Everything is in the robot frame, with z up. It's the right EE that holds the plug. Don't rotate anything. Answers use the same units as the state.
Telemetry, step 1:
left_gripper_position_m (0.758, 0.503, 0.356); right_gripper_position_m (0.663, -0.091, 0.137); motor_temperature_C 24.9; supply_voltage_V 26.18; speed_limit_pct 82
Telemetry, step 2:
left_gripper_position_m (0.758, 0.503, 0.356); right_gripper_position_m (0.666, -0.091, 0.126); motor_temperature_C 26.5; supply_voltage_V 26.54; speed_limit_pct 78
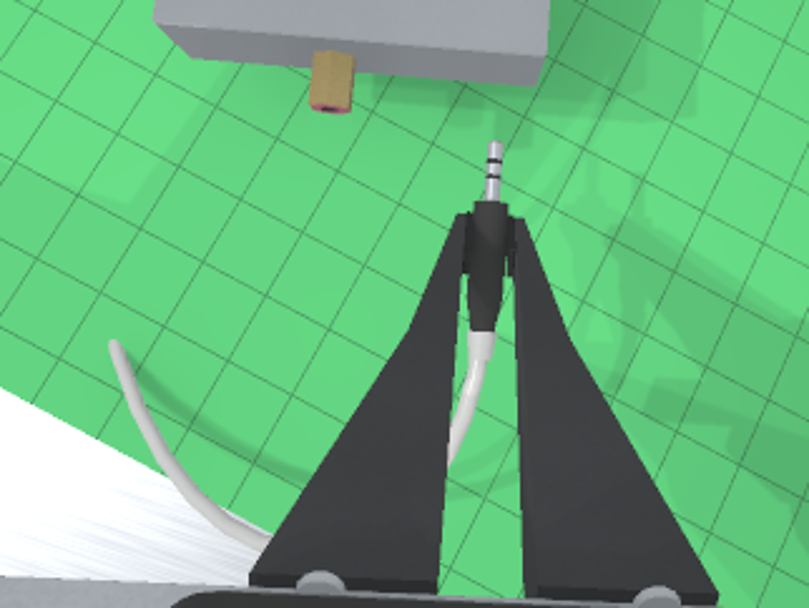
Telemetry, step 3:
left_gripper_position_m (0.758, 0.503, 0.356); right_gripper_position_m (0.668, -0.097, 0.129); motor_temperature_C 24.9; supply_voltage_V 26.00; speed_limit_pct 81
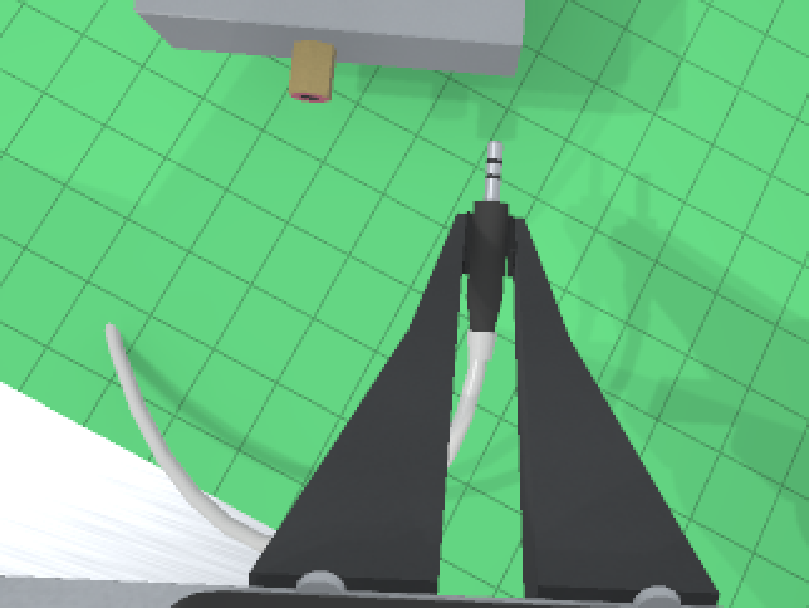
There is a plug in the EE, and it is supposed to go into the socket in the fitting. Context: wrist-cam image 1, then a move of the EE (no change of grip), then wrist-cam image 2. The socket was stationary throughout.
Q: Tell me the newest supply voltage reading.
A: 26.00 V
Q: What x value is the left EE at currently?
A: 0.758
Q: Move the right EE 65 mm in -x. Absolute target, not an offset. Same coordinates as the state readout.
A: (0.603, -0.097, 0.129)
